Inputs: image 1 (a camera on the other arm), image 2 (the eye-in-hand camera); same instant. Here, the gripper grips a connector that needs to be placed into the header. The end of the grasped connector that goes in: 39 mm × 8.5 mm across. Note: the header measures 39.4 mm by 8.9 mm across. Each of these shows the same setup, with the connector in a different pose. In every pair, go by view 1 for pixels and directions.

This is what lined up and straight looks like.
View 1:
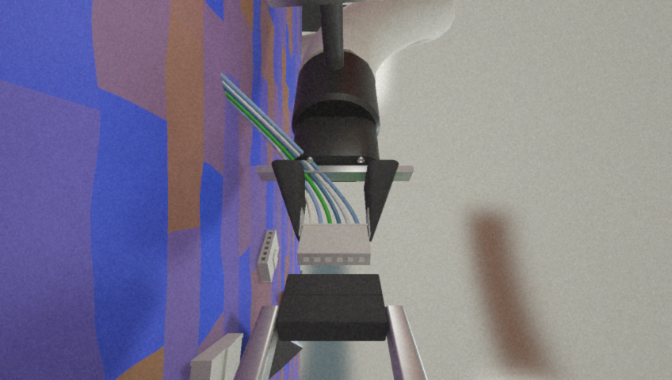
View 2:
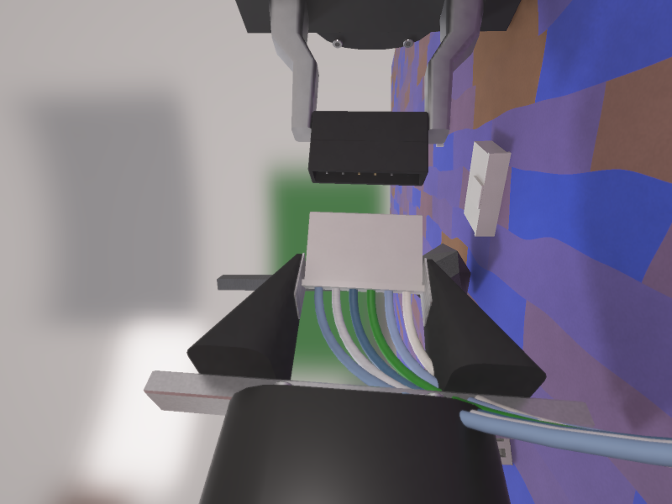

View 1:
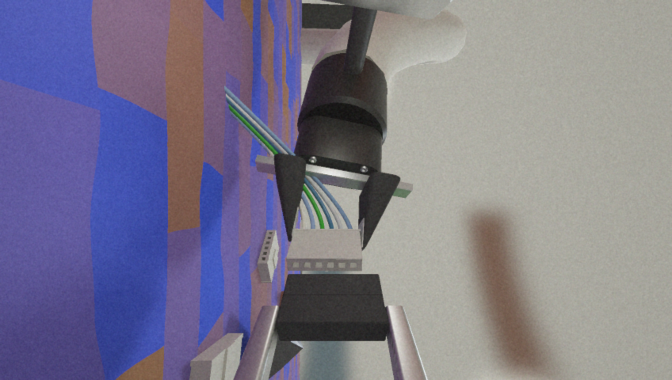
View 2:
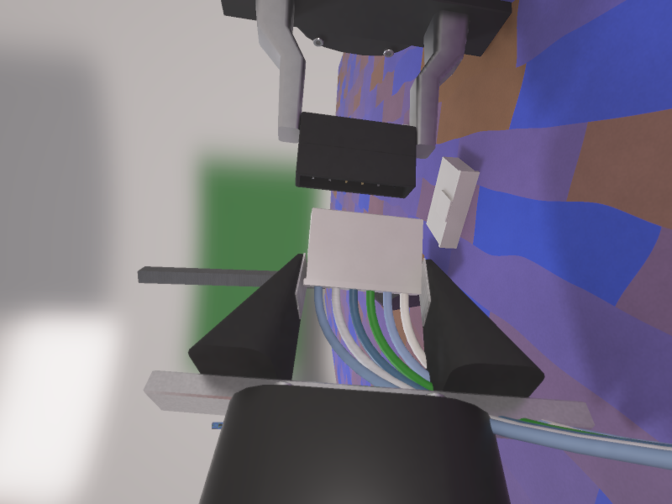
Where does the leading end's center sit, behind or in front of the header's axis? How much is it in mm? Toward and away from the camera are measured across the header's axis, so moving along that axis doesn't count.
0.0 mm

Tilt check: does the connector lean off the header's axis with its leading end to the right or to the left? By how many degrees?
left, 1°

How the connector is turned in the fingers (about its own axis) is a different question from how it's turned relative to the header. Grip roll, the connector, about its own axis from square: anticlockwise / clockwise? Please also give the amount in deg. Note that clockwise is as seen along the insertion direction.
clockwise, 11°
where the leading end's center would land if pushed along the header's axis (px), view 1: [323, 282]
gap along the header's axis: 10.9 mm

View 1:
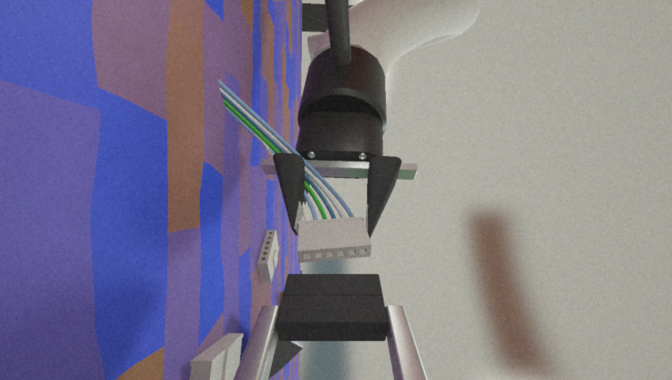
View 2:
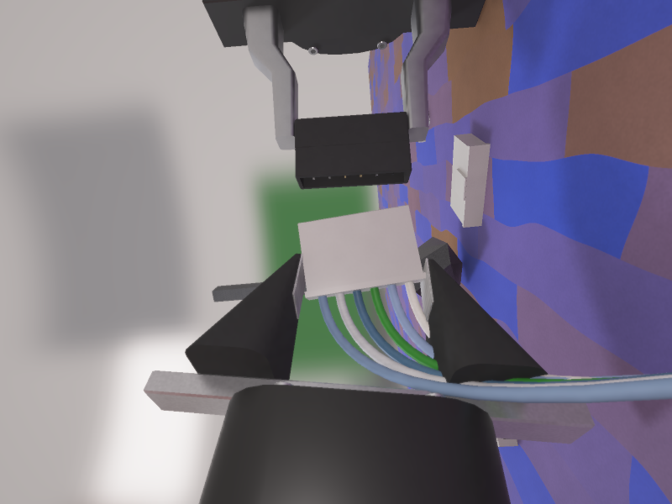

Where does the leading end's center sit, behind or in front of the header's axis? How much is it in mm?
in front, 3.1 mm

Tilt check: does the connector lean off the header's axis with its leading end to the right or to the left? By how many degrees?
right, 7°

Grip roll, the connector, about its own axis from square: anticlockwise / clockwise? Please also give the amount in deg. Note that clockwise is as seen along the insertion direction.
0°
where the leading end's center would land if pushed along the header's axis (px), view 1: [334, 277]
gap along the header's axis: 15.9 mm

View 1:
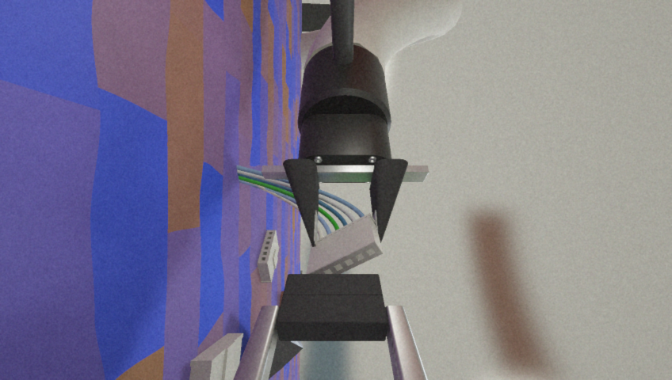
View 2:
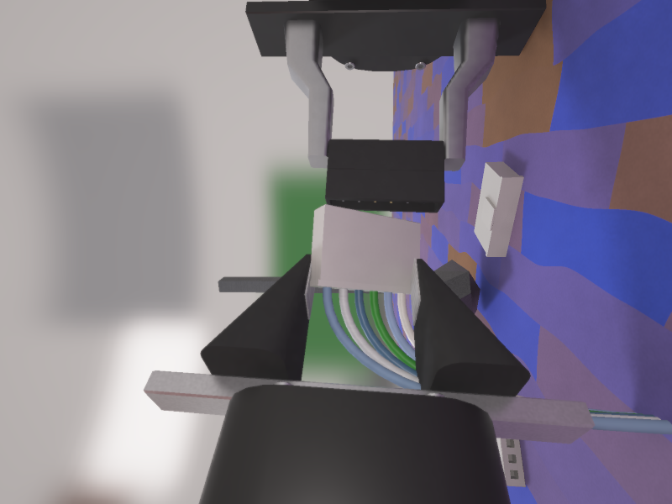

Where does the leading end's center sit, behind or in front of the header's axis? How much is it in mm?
in front, 5.3 mm

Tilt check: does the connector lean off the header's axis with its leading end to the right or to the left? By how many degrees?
0°

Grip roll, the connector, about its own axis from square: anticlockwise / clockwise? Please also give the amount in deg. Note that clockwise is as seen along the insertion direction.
clockwise, 31°
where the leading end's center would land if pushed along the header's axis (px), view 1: [344, 274]
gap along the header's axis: 6.1 mm

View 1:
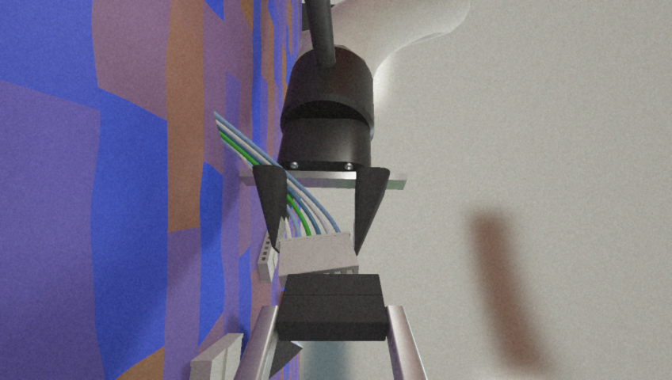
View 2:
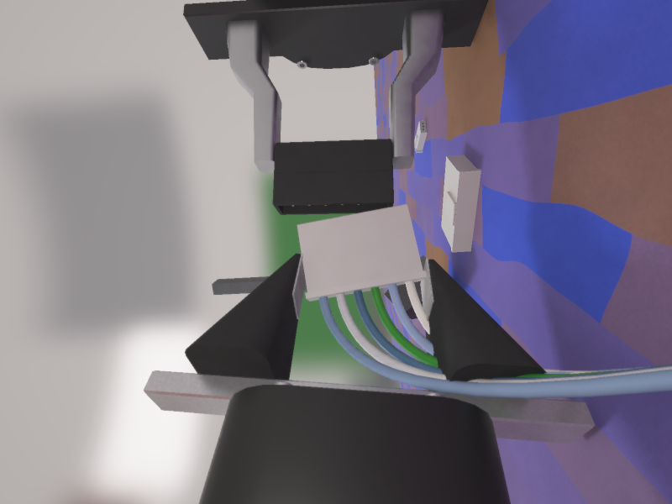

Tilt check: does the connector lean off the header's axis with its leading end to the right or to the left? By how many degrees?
right, 10°

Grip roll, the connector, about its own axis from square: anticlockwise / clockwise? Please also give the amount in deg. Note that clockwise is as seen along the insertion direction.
0°
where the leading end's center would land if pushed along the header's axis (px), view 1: [319, 282]
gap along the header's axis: 3.6 mm

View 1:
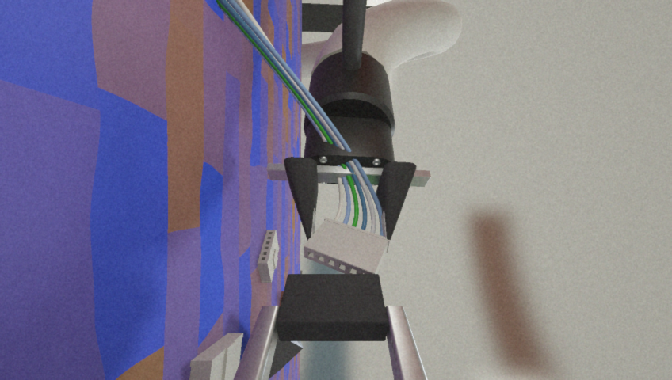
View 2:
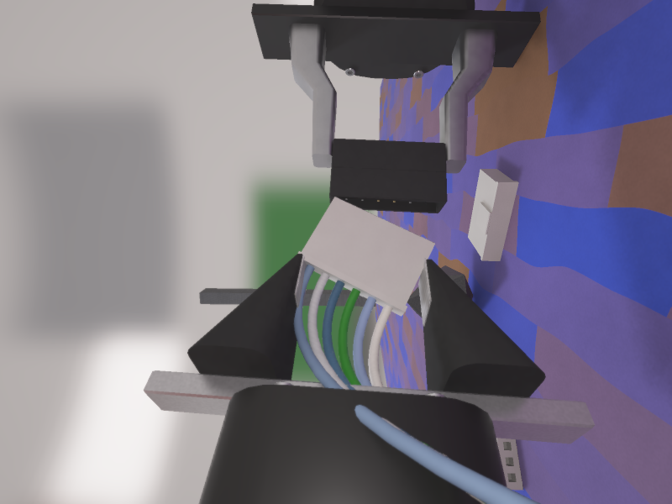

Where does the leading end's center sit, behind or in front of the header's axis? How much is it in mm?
in front, 2.8 mm

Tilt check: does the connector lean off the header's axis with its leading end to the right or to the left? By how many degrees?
left, 25°

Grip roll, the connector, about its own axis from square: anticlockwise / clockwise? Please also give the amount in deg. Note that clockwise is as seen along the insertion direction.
clockwise, 1°
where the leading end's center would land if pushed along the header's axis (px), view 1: [336, 278]
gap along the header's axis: 8.5 mm
